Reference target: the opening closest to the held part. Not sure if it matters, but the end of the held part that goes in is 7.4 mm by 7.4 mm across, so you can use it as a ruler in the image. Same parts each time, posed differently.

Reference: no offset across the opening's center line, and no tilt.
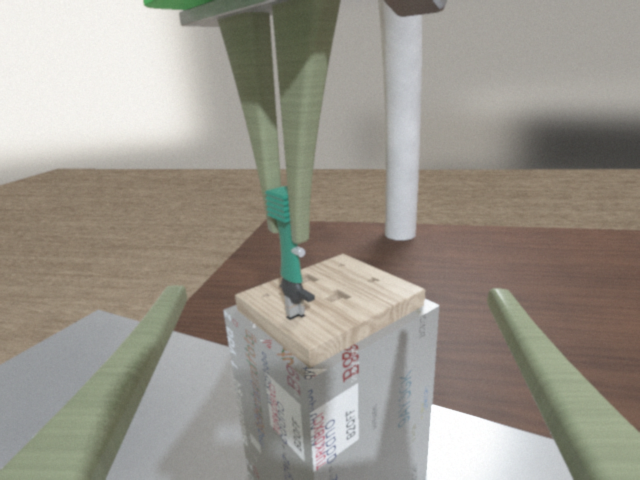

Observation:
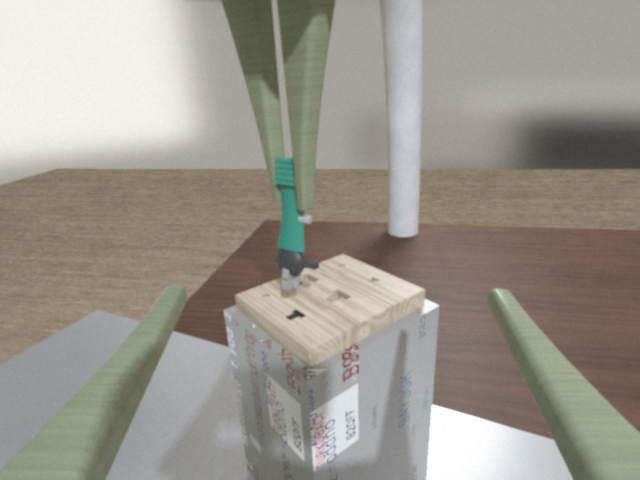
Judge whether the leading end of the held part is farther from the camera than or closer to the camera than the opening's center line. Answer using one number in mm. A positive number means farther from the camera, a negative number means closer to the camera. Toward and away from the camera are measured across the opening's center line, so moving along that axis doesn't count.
4

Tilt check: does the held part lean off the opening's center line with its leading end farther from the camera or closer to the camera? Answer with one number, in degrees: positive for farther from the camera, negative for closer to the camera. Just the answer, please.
-7
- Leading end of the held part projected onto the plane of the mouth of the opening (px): (291, 312)
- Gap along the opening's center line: 14 mm

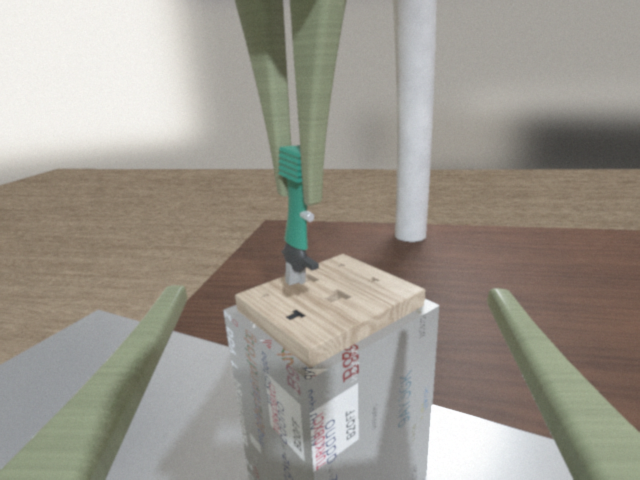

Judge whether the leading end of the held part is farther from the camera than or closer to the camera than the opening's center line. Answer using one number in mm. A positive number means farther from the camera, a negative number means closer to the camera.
-3

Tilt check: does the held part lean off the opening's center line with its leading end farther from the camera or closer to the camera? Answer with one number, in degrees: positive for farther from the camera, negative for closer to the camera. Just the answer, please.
2
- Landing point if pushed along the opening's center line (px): (296, 318)
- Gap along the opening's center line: 20 mm

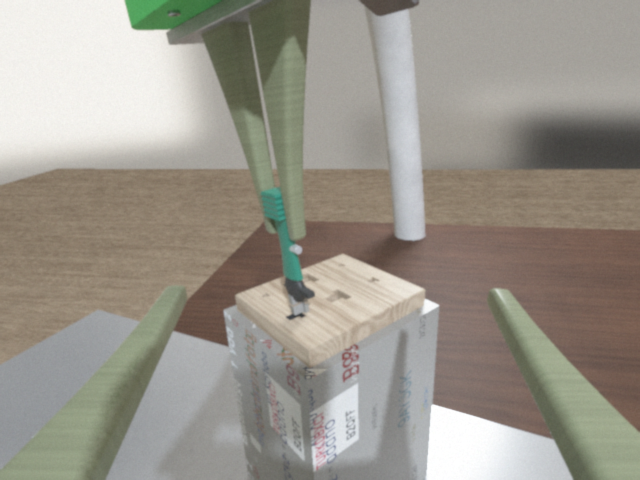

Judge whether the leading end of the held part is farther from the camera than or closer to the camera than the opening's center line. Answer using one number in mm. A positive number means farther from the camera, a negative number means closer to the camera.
2

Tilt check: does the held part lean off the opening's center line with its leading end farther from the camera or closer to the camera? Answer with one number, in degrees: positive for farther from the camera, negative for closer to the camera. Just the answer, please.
-3
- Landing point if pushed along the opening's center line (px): (299, 312)
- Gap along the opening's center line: 0 mm

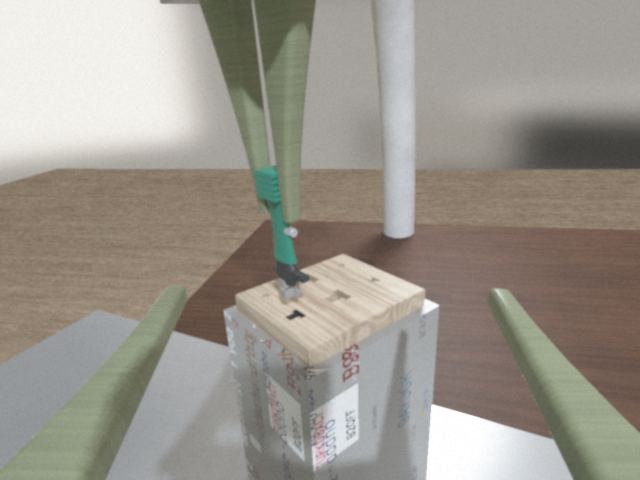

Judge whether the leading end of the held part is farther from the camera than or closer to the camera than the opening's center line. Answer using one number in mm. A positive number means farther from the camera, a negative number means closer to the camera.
1

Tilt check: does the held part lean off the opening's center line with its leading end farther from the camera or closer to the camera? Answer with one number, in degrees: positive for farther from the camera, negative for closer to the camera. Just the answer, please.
1
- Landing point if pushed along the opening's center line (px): (291, 315)
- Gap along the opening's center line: 11 mm

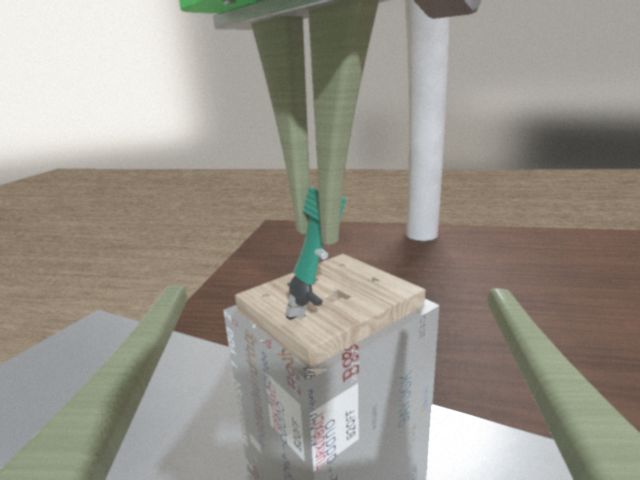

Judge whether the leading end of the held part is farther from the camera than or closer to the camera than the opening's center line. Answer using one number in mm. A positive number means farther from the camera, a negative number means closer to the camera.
-2

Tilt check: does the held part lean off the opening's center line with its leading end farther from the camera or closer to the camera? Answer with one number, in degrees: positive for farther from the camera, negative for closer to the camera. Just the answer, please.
-5
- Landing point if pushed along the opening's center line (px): (293, 318)
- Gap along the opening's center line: 2 mm

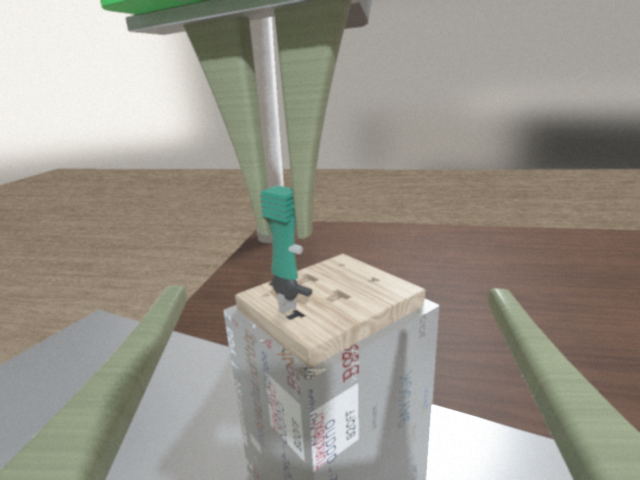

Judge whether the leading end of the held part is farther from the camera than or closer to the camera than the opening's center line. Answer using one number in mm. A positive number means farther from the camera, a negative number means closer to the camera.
5

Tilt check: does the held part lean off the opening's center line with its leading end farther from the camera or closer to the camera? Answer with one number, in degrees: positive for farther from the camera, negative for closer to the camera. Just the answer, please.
3
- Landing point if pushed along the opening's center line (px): (286, 310)
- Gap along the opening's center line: 1 mm

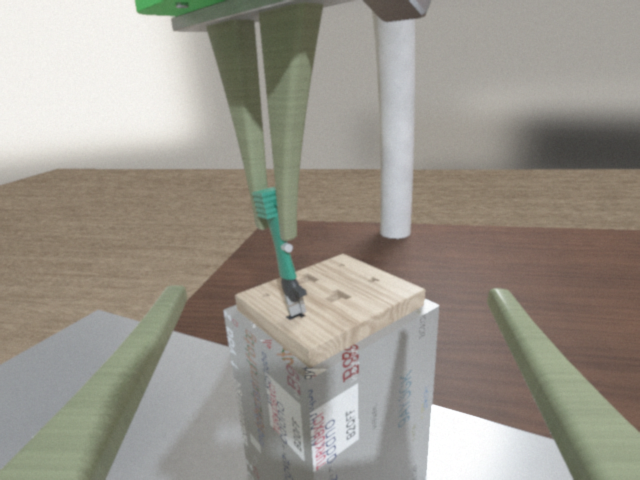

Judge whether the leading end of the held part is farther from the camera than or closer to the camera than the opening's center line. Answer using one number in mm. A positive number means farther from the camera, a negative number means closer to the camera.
1

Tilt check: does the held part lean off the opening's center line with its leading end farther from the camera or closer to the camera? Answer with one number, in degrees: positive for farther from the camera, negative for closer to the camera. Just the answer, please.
-8
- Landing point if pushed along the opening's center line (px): (296, 313)
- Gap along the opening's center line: 1 mm
